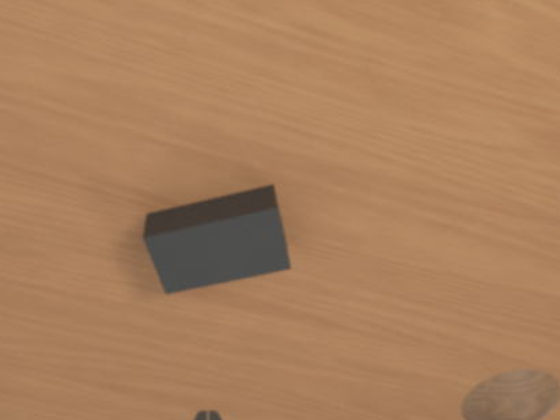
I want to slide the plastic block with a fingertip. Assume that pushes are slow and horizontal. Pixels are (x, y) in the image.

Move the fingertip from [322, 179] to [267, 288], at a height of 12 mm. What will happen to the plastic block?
It slides, and turns clockwise by about 25° (seen from above).
